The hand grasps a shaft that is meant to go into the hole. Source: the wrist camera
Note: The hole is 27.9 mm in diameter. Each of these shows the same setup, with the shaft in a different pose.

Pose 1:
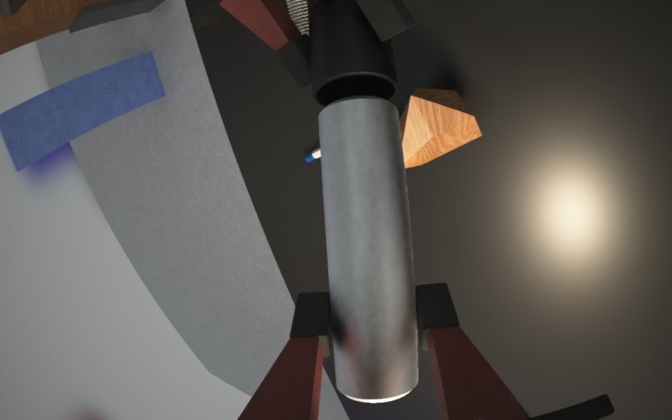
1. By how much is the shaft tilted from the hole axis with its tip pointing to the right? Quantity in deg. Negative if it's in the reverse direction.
0
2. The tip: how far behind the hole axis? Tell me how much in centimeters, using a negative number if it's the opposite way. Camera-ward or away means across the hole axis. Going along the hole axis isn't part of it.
0.0
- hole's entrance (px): (355, 94)
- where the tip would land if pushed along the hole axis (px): (355, 94)
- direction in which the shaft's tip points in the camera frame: [-0.07, -0.99, 0.12]
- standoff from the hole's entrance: 0.6 cm

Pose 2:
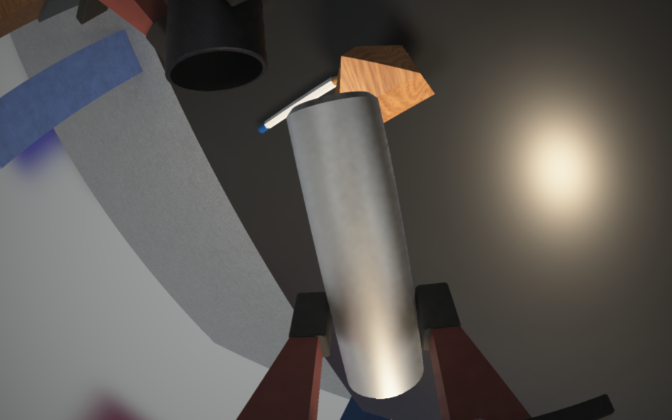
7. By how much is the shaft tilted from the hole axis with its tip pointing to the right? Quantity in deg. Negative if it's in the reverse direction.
-5
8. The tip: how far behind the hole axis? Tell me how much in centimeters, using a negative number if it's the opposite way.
0.2
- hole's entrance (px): (216, 73)
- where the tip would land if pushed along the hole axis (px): (325, 63)
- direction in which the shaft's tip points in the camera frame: [-0.21, -0.97, -0.15]
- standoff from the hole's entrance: 1.3 cm

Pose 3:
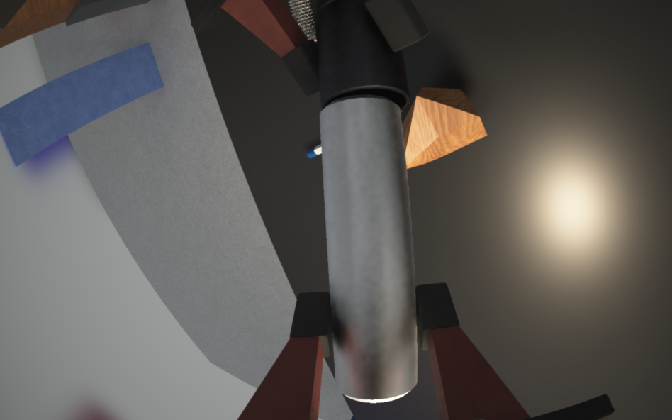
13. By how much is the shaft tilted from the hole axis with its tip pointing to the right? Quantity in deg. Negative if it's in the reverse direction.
1
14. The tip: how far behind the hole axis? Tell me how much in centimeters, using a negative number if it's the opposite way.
0.1
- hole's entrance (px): (366, 105)
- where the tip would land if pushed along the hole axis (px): (359, 107)
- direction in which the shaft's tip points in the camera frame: [-0.06, -0.99, 0.10]
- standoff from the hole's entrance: 0.1 cm

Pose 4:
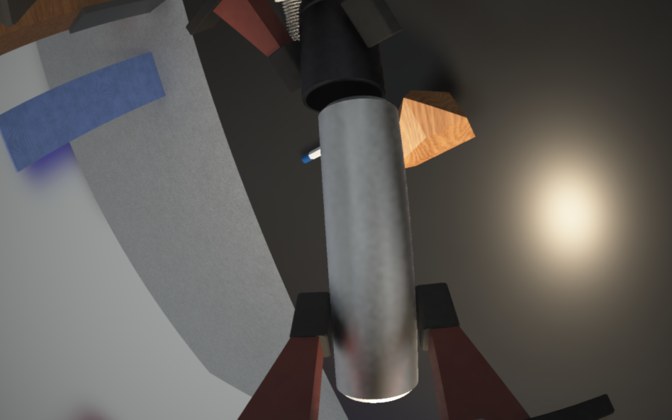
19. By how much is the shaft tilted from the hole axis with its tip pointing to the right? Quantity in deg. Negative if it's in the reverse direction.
0
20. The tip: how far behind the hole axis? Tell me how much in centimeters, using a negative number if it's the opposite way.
-0.4
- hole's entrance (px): (344, 98)
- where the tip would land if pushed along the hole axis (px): (355, 93)
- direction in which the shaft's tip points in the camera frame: [-0.07, -0.99, 0.12]
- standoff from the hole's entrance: 0.7 cm
